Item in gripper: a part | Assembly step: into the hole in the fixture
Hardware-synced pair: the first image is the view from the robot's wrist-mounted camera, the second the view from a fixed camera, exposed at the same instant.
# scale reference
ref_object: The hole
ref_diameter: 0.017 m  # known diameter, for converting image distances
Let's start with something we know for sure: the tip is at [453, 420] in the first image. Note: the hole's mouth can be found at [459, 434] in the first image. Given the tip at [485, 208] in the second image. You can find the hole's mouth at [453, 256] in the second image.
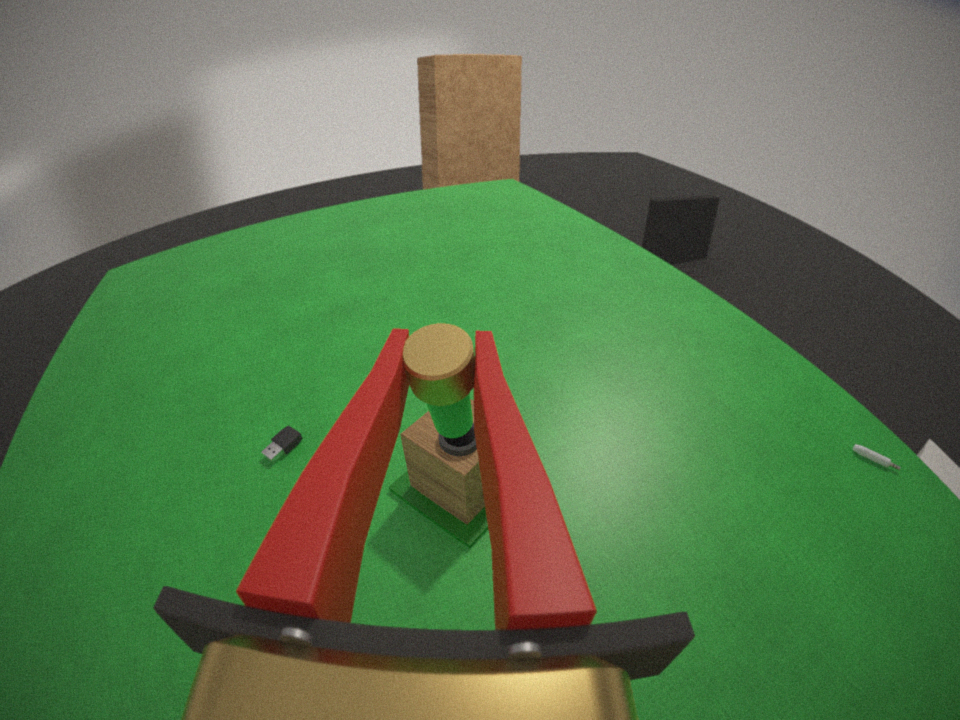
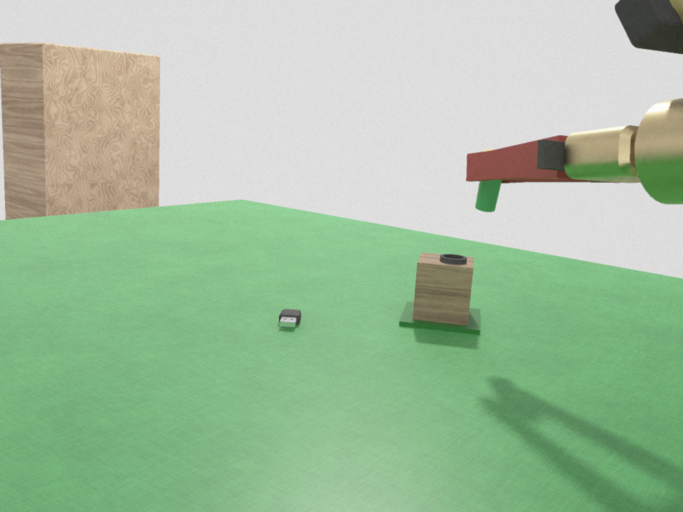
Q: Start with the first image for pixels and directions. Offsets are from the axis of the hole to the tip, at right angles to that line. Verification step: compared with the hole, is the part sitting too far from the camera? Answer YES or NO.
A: NO

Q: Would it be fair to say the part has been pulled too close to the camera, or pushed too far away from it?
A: pulled

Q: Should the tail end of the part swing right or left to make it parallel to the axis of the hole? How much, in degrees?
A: 5.1° right

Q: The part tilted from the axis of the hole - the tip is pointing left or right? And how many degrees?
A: 5.1° right

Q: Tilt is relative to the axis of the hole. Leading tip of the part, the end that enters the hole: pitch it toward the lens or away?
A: Toward the lens

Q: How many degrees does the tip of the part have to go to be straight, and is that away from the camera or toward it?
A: 13.3°, toward the camera
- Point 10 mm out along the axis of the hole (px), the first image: [458, 421]
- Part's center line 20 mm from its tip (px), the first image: [446, 392]
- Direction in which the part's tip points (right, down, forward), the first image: [0.07, 0.62, 0.78]
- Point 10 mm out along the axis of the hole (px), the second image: [454, 244]
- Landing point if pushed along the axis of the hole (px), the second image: [479, 265]
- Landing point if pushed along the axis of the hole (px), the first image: [458, 487]
